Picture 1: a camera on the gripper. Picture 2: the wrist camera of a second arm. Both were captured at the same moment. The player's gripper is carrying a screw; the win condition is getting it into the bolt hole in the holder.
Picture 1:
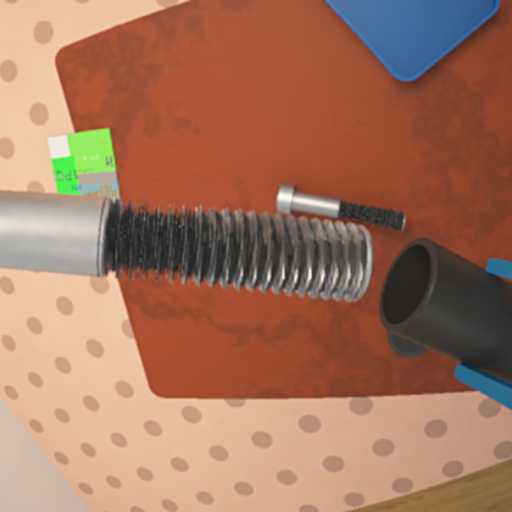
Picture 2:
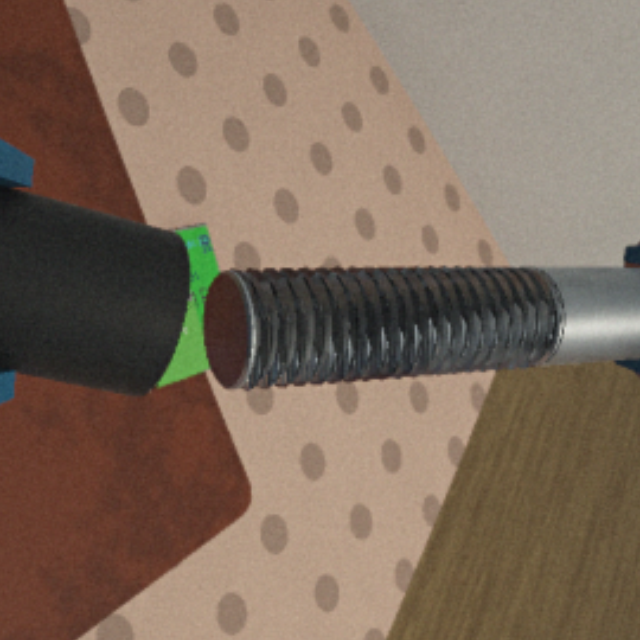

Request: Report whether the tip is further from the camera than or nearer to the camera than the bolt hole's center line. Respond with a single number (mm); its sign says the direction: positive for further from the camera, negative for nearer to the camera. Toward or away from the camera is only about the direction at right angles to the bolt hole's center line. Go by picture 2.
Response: +3.3

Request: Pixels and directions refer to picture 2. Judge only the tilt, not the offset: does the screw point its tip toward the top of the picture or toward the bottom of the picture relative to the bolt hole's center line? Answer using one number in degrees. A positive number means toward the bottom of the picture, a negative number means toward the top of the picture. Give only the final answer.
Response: +15.0

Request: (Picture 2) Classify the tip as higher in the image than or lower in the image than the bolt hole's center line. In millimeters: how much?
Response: 0.1 mm higher
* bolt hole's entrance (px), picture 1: (405, 283)
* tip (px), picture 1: (358, 263)
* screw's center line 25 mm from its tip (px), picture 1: (264, 252)
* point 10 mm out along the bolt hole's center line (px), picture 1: (374, 269)
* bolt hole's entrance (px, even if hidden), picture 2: (155, 314)
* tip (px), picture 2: (224, 330)
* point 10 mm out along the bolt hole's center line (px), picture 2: (214, 328)
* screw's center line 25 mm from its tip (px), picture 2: (358, 324)
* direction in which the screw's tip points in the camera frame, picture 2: [-0.87, 0.07, -0.49]
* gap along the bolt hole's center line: 13.2 mm
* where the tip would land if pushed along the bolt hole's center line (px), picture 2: (148, 312)
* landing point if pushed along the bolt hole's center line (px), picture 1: (399, 281)

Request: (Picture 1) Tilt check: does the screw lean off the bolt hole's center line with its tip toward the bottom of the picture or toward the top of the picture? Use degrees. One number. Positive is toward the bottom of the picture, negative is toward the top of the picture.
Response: -15.0
